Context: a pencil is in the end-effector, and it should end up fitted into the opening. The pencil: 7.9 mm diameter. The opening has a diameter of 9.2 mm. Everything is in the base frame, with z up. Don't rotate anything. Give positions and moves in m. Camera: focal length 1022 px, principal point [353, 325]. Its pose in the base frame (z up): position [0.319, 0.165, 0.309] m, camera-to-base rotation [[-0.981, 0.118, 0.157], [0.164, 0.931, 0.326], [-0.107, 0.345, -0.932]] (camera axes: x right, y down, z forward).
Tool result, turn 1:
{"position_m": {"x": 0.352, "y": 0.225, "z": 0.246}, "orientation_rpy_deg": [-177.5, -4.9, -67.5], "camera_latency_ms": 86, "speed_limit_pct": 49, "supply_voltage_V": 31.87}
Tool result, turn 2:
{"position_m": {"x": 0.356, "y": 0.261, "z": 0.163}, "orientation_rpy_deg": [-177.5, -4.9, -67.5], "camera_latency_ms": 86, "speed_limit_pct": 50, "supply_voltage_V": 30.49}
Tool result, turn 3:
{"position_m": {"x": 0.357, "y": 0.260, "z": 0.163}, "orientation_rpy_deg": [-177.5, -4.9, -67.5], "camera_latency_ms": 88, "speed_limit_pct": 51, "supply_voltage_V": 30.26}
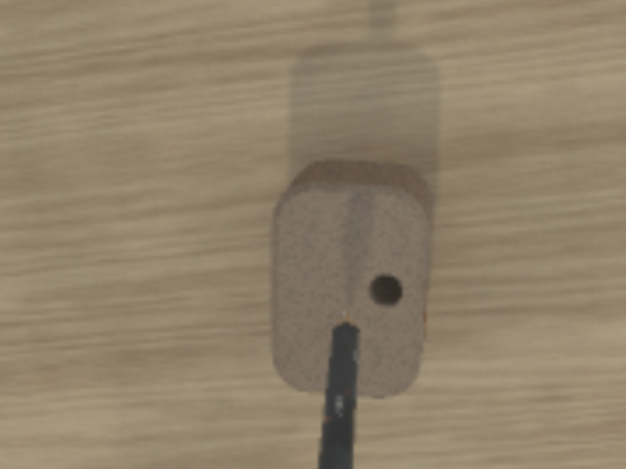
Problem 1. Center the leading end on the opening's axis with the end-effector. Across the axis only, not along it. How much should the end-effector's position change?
{"x": -0.011, "y": -0.004, "z": 0.000}
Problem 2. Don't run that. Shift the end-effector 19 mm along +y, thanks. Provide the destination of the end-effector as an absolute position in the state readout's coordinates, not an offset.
{"x": 0.357, "y": 0.279, "z": 0.163}
